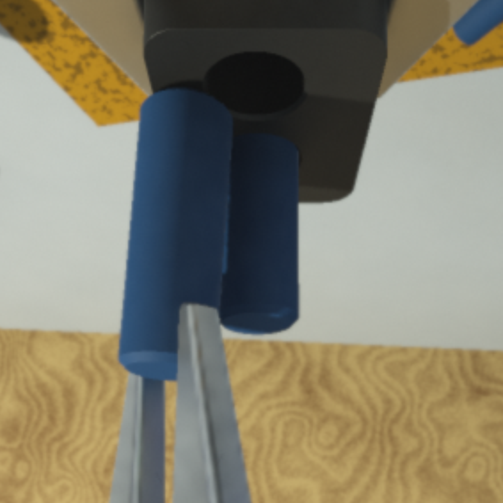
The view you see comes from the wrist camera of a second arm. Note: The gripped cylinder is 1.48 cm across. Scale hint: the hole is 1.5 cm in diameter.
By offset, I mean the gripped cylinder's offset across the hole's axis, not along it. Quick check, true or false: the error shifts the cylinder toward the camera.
False

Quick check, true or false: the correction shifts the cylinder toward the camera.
True

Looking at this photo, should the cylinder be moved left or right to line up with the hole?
It should be moved right.

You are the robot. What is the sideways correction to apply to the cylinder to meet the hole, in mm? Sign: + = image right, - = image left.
+10.6 mm

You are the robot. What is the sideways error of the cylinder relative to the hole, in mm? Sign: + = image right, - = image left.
-10.6 mm

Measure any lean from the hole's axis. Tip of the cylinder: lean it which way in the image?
Left
